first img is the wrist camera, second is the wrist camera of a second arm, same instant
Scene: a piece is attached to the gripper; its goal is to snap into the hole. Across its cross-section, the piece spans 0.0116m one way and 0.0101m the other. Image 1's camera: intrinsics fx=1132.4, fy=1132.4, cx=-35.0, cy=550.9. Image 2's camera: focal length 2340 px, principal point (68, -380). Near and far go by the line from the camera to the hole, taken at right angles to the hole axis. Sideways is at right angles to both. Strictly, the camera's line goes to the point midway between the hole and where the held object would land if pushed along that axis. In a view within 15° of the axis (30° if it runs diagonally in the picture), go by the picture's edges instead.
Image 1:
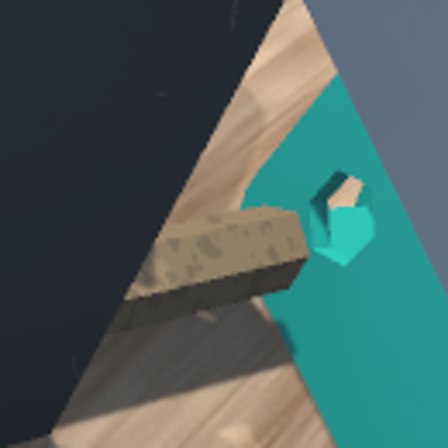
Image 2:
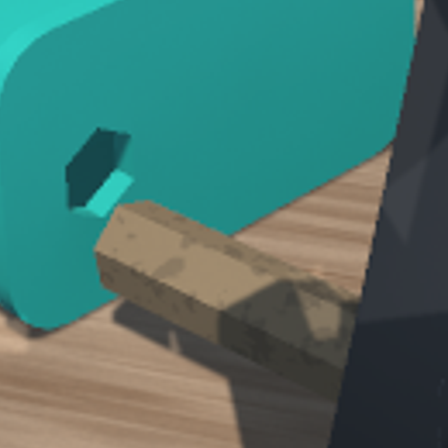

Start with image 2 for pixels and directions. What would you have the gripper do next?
Tilt the piece's back end 4° down in the image and 5° towards the camera, pivoting on its leading end. Roll it 10° clockwise, as seen from its back end. Shift the piece 5.7 mm up in the image and 3.9 mm towards the camera. Then slide it straight in.
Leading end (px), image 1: (276, 247)
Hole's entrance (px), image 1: (340, 218)
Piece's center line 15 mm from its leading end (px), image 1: (192, 266)
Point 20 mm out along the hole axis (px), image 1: (221, 226)
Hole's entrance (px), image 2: (100, 173)
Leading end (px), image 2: (125, 243)
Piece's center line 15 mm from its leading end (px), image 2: (222, 289)
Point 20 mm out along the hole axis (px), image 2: (215, 236)
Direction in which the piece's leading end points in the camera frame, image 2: [-0.73, -0.18, 0.66]
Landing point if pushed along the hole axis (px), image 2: (96, 226)
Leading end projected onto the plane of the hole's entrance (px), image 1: (305, 244)
